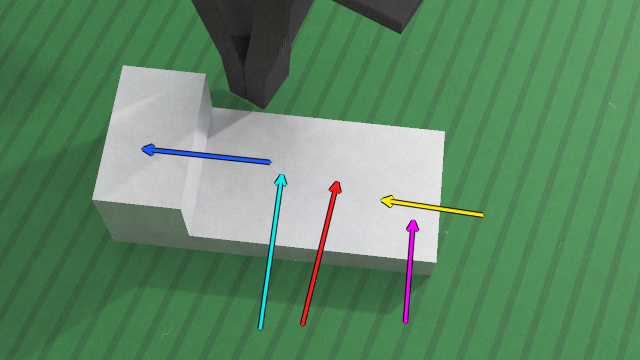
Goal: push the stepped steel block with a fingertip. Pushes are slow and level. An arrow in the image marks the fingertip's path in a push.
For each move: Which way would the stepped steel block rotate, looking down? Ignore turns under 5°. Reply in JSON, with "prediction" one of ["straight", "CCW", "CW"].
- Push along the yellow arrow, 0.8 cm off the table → {"prediction": "straight"}
